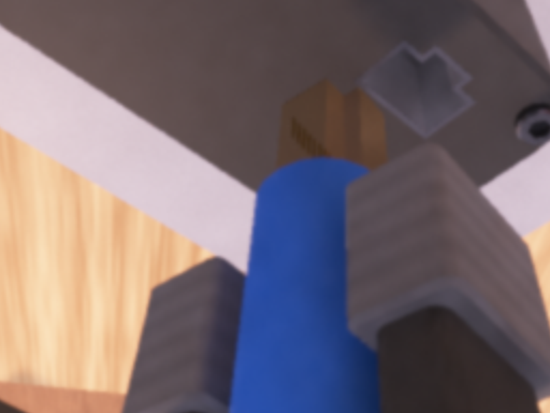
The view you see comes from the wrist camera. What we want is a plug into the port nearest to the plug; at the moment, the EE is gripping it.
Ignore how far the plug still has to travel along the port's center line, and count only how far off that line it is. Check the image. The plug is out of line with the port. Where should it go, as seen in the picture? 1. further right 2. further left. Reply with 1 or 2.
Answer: 1

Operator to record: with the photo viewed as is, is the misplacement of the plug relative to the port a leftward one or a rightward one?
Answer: Leftward

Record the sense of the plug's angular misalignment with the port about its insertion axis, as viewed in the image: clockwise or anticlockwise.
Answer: clockwise

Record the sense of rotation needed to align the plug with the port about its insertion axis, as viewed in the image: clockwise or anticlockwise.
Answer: anticlockwise

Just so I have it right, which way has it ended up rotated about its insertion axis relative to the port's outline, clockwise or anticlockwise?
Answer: Clockwise

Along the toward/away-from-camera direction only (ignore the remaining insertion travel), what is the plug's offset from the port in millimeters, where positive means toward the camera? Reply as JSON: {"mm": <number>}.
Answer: {"mm": 2}

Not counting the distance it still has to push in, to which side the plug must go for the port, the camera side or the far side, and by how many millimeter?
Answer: To the far side, 2 mm.

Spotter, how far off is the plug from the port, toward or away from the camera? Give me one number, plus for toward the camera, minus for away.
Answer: +2 mm
